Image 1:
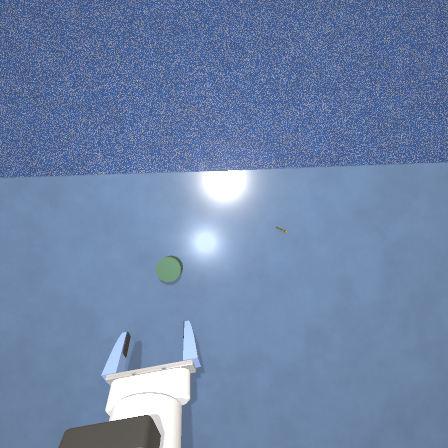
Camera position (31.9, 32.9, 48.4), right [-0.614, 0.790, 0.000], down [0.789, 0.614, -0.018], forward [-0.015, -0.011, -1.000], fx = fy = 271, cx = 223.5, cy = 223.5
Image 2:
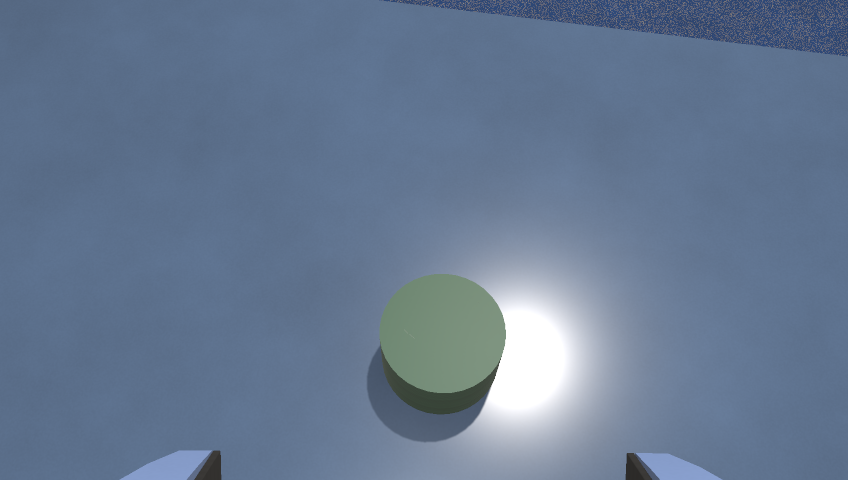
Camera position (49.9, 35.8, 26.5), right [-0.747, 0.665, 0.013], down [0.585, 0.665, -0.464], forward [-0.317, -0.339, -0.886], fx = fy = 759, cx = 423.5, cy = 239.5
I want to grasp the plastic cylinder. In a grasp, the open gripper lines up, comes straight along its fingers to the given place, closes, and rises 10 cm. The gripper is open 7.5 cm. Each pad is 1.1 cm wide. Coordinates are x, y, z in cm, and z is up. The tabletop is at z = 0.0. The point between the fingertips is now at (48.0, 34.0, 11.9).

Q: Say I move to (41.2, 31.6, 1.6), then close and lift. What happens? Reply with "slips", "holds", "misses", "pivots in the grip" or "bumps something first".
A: bumps something first
